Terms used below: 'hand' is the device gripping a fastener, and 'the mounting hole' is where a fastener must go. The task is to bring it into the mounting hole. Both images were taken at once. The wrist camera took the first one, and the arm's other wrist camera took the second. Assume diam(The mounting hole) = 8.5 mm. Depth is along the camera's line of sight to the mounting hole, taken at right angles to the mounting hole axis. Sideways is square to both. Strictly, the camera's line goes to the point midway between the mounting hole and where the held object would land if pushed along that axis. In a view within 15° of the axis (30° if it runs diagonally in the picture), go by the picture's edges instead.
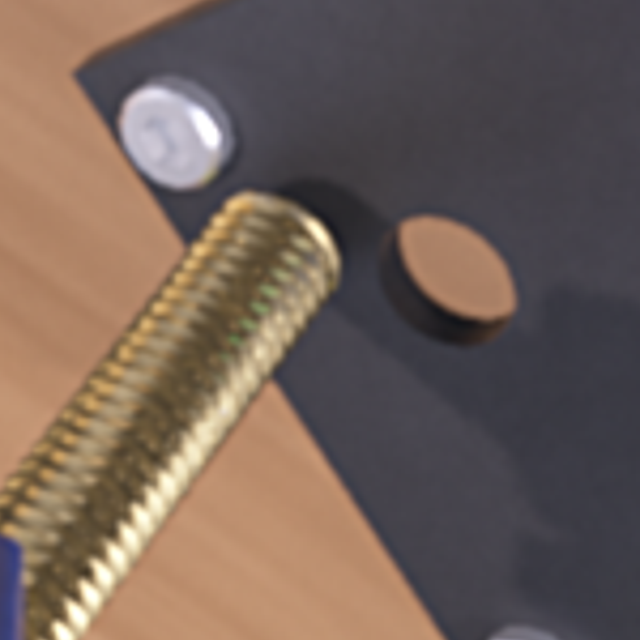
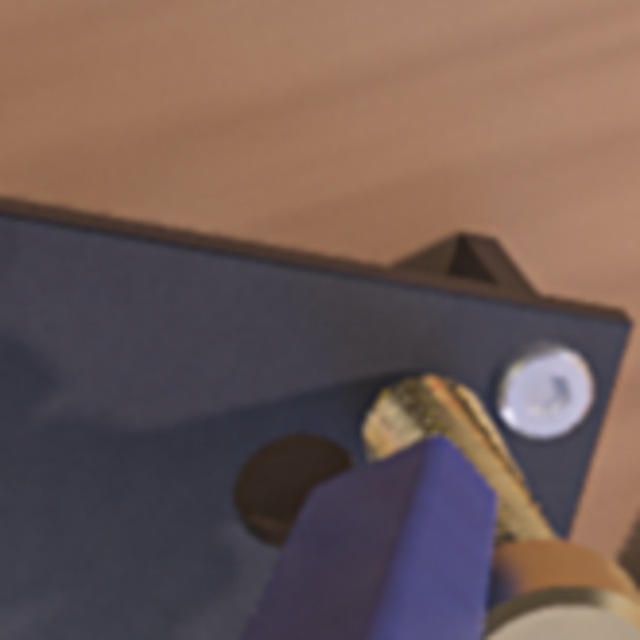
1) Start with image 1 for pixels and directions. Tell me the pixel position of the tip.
(280, 245)

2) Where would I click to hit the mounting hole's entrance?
(444, 283)

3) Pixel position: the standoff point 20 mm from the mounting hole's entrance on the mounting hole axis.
(280, 486)

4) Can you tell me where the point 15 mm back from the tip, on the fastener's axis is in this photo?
(149, 419)

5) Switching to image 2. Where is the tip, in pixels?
(424, 431)

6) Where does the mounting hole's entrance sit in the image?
(297, 491)

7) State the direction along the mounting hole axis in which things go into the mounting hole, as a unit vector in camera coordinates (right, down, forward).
[-0.39, -0.32, 0.86]

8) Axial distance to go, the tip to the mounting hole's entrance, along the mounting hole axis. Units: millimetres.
3 mm

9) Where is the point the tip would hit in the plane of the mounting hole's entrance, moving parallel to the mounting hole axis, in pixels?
(415, 416)

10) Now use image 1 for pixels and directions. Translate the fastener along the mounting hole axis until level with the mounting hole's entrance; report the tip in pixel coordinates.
(301, 222)

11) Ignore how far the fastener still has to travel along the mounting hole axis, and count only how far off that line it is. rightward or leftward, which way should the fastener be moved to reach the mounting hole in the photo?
rightward

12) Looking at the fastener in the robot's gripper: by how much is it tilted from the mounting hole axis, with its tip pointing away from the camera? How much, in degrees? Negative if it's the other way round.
-7

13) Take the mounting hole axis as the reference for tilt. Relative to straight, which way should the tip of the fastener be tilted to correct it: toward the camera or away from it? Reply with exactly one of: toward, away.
away

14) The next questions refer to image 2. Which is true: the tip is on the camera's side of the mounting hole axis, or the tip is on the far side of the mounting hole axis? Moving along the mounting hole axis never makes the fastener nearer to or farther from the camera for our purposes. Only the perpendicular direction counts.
camera's side

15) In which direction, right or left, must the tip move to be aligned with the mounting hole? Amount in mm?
9 mm left

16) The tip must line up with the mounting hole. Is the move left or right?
left
